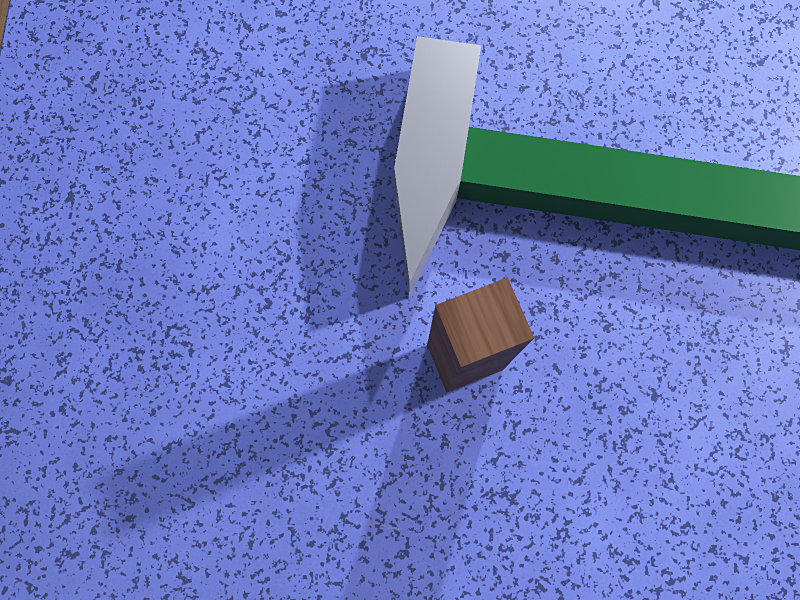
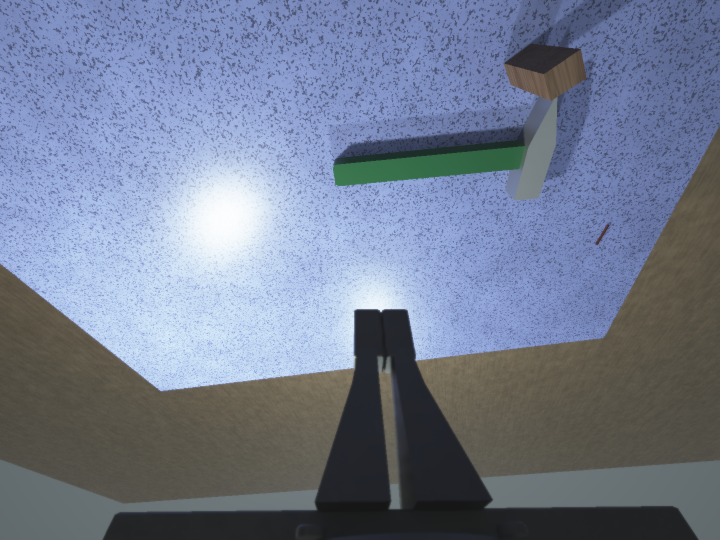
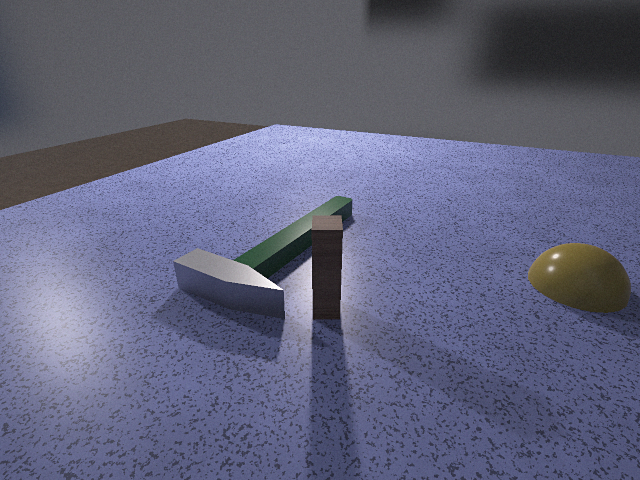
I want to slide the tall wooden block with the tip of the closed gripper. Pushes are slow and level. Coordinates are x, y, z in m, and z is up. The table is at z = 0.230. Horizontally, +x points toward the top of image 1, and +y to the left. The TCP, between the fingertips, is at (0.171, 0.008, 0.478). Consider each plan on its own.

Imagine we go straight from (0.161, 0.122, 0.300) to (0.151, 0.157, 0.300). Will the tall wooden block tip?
Yes.

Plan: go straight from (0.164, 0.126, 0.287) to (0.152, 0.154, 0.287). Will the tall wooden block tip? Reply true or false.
true
